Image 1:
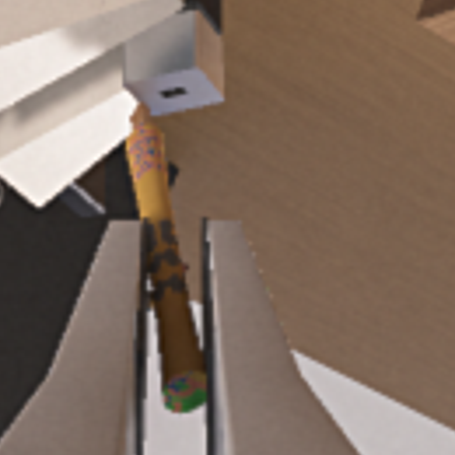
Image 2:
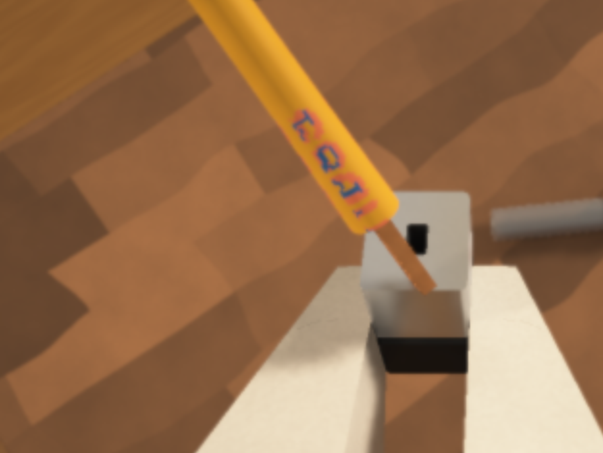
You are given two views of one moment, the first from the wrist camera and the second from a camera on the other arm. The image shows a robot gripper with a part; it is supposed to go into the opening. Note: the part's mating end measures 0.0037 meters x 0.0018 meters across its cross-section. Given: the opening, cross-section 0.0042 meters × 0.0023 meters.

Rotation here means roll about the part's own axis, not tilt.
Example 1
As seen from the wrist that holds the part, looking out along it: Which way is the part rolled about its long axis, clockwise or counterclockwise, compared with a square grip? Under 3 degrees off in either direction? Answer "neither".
clockwise
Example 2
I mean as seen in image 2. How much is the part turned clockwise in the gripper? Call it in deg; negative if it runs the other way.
30
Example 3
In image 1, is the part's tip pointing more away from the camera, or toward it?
away
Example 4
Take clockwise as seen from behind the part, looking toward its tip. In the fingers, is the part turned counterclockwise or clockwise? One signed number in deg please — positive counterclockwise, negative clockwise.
-30
